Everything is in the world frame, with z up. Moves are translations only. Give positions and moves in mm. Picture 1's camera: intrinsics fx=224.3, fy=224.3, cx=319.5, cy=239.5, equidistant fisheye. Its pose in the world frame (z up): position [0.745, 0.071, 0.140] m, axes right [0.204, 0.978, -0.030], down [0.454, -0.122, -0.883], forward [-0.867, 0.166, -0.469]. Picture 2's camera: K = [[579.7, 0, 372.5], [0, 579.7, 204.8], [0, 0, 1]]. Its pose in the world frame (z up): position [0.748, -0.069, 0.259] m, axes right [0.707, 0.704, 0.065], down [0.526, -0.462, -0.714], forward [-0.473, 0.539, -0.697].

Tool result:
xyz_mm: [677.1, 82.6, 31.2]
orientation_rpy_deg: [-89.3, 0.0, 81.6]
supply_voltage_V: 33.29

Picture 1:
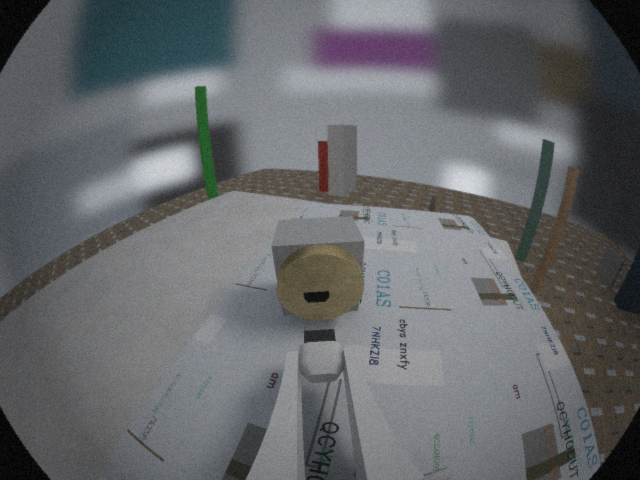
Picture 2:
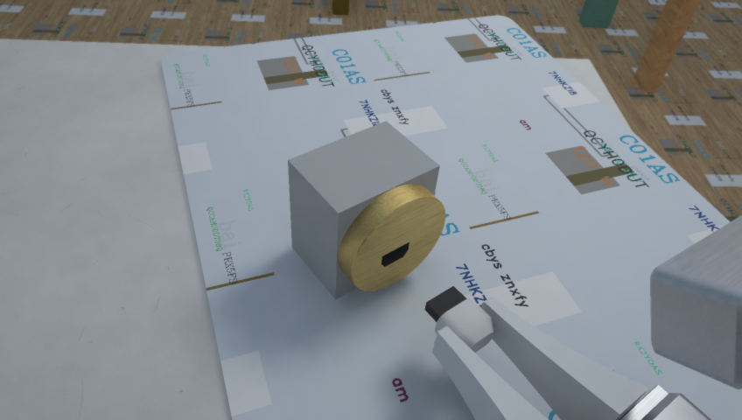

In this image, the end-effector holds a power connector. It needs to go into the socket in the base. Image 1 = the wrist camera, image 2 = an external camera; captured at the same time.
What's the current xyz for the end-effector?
[677.1, 82.6, 31.2]

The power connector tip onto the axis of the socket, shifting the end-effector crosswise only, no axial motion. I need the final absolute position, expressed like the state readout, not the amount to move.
[677.1, 82.6, 31.0]
